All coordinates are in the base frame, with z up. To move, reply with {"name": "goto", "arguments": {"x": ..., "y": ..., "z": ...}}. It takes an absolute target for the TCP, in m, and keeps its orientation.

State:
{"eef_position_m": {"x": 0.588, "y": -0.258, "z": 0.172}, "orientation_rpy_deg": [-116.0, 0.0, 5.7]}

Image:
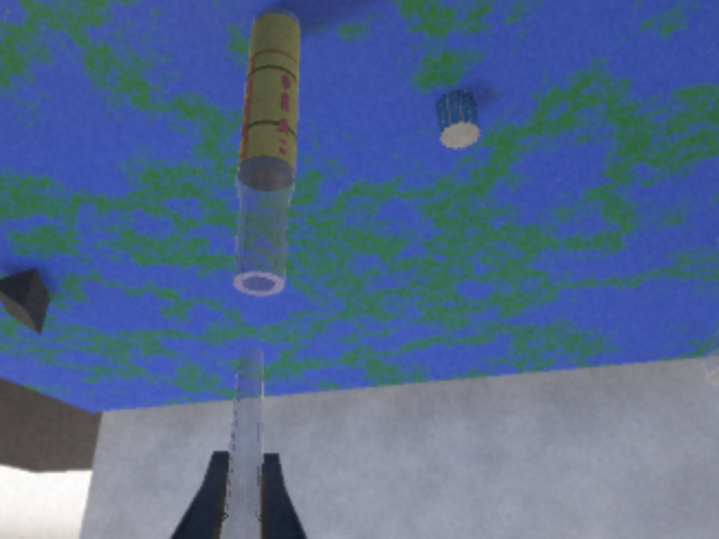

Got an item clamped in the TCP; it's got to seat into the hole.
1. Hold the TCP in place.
{"name": "goto", "arguments": {"x": 0.588, "y": -0.258, "z": 0.172}}
